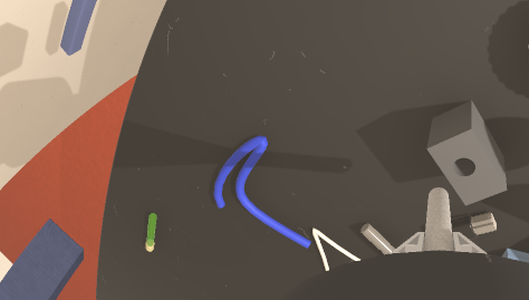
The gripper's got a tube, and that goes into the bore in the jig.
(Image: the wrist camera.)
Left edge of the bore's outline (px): (452, 166)
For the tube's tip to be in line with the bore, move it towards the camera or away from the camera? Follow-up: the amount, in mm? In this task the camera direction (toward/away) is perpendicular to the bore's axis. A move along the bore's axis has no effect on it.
11 mm towards
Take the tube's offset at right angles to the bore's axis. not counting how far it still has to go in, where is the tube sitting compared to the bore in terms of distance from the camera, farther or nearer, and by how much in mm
farther, 11 mm
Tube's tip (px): (438, 197)
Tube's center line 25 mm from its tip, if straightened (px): (434, 230)
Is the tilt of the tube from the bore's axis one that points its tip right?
No
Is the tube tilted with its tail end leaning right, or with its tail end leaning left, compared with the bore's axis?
Right
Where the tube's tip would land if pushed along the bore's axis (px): (440, 182)
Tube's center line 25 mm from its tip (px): (438, 212)
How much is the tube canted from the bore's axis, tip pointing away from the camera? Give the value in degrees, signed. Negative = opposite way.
+23.8
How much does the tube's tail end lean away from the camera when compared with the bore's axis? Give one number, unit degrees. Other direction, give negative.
-23.8
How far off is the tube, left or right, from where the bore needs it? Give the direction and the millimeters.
12 mm left
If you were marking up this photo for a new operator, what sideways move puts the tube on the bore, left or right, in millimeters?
Right, 12 mm
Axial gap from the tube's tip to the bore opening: 13 mm
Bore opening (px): (464, 167)
